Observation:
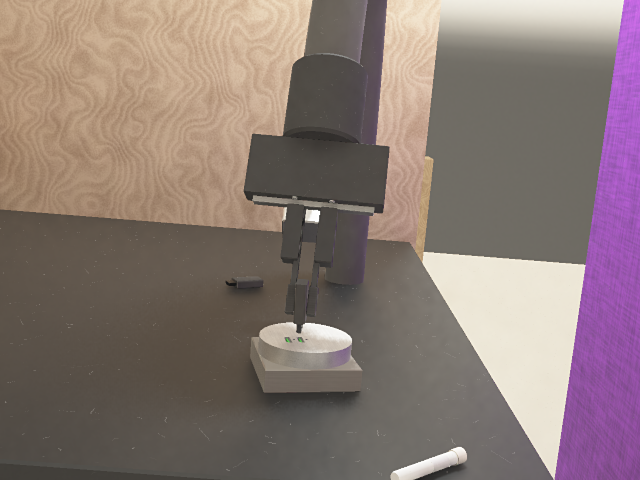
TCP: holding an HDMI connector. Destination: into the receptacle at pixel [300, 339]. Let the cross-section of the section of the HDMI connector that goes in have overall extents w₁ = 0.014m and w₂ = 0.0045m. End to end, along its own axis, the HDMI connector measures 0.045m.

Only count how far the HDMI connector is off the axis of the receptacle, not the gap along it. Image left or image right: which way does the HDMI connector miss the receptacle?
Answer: Image left
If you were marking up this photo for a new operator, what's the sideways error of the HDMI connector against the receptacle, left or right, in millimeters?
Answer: Left, 1.7 mm
